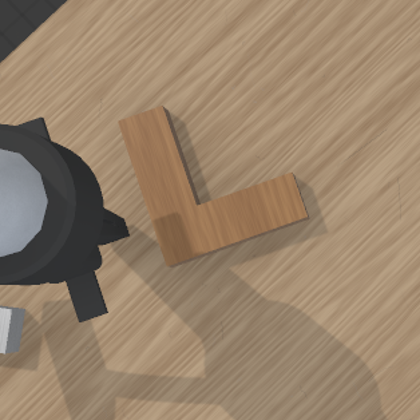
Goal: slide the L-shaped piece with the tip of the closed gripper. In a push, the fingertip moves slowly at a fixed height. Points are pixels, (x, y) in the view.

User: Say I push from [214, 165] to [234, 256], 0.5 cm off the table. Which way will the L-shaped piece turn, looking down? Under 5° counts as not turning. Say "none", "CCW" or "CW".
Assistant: CW

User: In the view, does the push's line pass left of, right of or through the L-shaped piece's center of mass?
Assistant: Right of it

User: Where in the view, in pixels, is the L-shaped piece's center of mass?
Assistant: [201, 197]

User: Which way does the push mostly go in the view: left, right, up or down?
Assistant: down
